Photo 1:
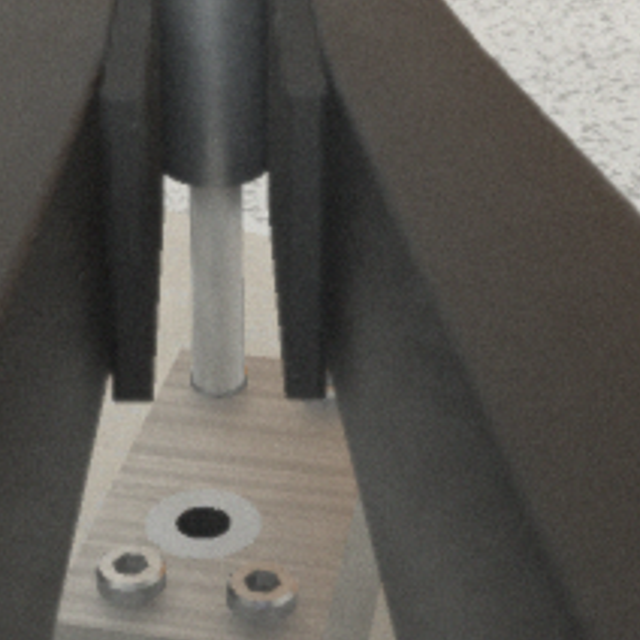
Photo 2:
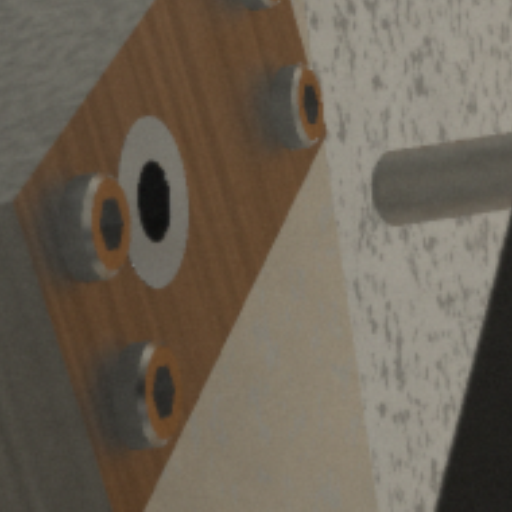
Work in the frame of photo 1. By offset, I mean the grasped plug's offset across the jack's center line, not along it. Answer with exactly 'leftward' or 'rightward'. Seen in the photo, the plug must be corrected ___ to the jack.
leftward
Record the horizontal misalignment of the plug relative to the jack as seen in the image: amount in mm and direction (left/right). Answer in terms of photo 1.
1.4 mm right
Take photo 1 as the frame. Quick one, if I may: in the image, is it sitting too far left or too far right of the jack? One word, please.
right
